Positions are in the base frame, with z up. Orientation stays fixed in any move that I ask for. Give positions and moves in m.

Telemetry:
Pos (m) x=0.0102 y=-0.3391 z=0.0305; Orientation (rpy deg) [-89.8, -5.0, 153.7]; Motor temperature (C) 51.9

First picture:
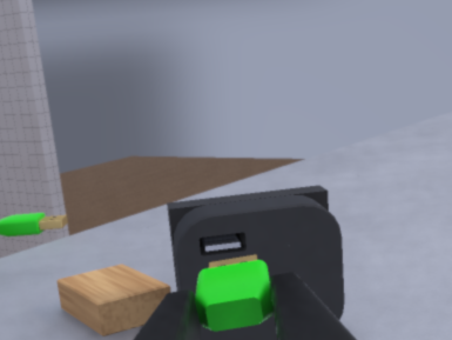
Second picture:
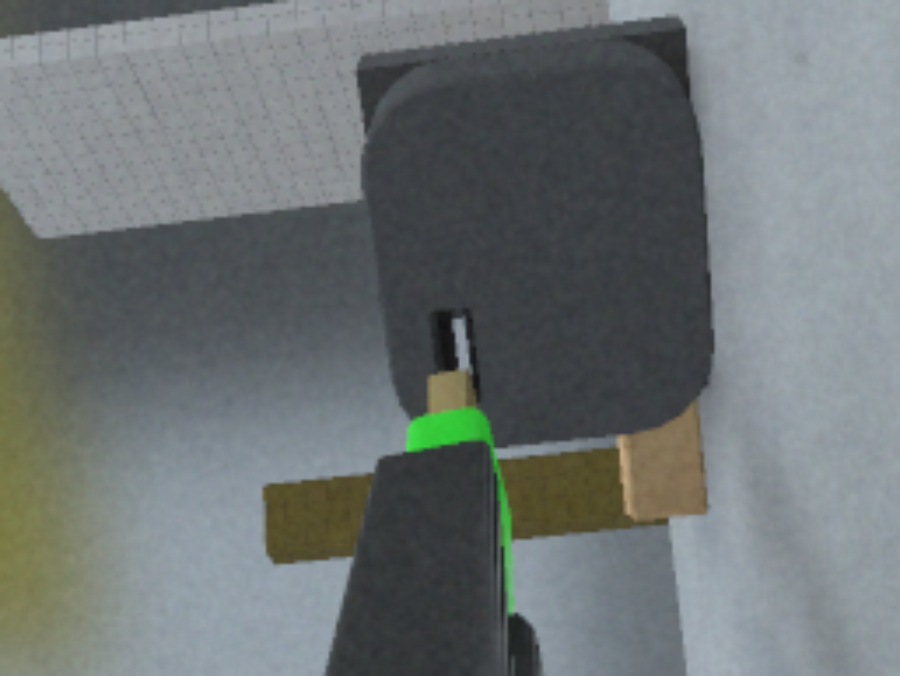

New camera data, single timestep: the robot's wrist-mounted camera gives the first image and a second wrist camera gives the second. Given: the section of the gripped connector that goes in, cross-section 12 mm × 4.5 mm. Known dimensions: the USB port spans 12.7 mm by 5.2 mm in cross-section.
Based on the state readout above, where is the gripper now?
x=0.0102 y=-0.3391 z=0.0305
